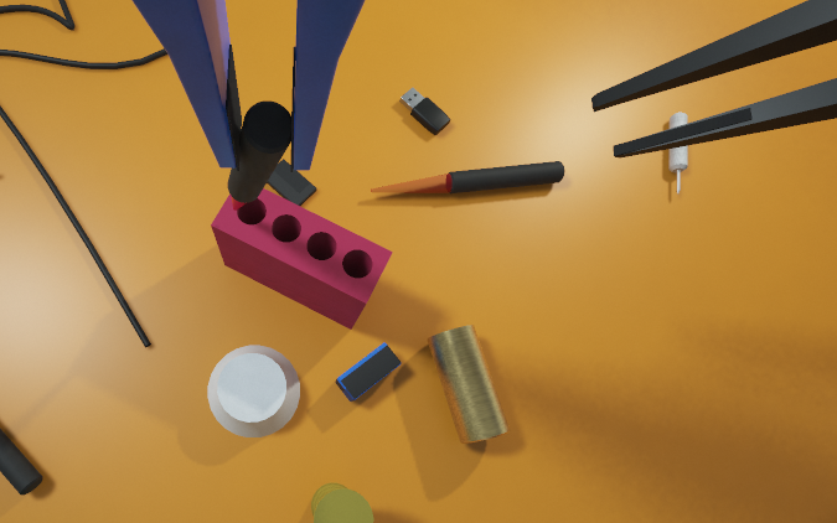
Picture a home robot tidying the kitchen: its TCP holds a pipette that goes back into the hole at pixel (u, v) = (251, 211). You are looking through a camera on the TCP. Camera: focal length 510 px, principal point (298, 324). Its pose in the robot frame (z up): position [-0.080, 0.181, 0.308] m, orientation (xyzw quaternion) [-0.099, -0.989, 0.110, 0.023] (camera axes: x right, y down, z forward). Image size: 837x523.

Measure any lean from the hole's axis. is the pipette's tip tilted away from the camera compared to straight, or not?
yes
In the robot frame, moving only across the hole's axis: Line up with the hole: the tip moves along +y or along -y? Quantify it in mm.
-y, 0.1 mm
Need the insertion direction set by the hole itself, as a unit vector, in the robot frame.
[0.00, 0.00, -1.00]
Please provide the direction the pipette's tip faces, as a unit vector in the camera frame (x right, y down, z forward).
[-0.19, -0.05, 0.98]
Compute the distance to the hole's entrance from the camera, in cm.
27.3 cm
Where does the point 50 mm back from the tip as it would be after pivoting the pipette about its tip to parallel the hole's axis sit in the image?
(223, 153)
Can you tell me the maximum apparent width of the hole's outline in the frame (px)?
30 px
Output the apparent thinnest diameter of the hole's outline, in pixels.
27 px
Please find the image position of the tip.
(235, 208)
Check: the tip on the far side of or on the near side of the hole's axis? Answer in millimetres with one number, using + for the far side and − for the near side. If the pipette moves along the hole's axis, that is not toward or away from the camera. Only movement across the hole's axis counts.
-0.1
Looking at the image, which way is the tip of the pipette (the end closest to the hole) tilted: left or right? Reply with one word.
left
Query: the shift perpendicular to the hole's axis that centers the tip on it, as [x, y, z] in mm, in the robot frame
[-7.8, -0.1, 0.0]
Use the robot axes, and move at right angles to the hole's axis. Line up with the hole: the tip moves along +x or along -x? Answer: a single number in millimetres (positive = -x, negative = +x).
7.8
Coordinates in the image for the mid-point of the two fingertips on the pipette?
(266, 145)
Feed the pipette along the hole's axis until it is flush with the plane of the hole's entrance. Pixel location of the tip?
(236, 213)
